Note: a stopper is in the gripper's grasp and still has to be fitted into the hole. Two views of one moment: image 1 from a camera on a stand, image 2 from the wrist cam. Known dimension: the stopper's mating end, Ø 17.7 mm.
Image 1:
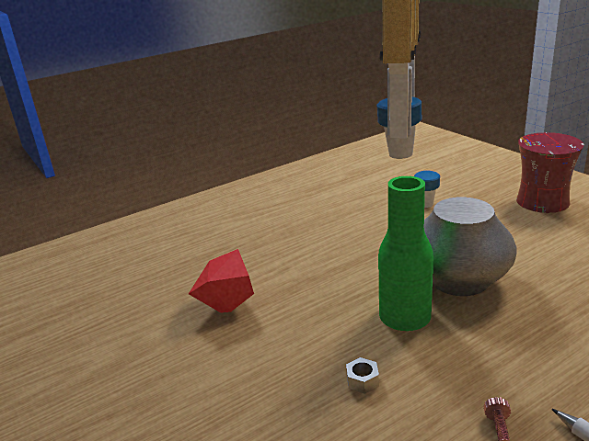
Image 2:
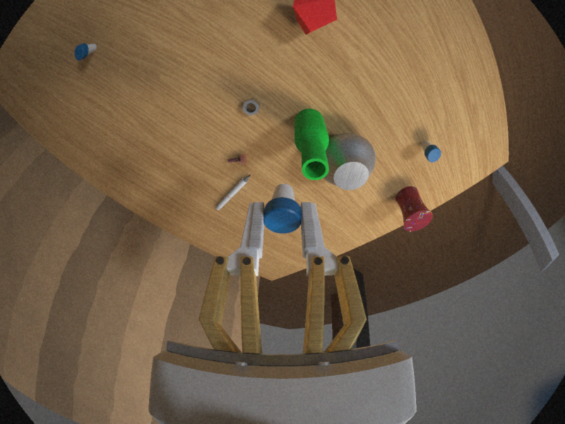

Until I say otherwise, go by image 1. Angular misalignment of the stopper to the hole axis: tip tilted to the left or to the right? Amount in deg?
2 deg right
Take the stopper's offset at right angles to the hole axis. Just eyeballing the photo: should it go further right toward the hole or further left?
It should go further right.
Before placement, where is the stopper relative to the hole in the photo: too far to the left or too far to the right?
It's too far to the left.
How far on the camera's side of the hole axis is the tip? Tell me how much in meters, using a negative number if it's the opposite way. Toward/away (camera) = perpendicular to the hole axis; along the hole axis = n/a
0.026
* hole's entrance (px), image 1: (406, 183)
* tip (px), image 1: (400, 154)
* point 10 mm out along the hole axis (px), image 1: (406, 169)
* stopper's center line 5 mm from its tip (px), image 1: (400, 146)
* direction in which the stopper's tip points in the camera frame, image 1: [0.12, 0.89, 0.44]
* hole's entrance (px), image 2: (315, 169)
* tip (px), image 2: (283, 190)
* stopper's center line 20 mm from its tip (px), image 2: (282, 209)
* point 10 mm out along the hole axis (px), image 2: (316, 176)
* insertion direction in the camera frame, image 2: [0.06, -0.75, 0.66]
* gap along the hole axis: 0.030 m
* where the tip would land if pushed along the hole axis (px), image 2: (285, 166)
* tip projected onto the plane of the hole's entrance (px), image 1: (400, 201)
